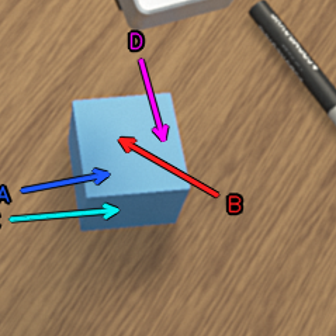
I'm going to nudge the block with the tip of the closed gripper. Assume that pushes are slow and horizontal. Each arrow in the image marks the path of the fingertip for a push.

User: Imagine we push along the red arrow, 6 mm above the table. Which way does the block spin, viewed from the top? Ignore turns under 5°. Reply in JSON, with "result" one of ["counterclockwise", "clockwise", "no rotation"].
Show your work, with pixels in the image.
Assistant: The push goes from [216, 195] to [121, 139].
In the image, it goes mostly left.
The center of mass is at [124, 163]. Projected to the push's height, it's at [121, 176].
The push's line passes above the center of mass.
Pushing left, above the center of mass, turns it counterclockwise.
Answer: {"result": "counterclockwise"}
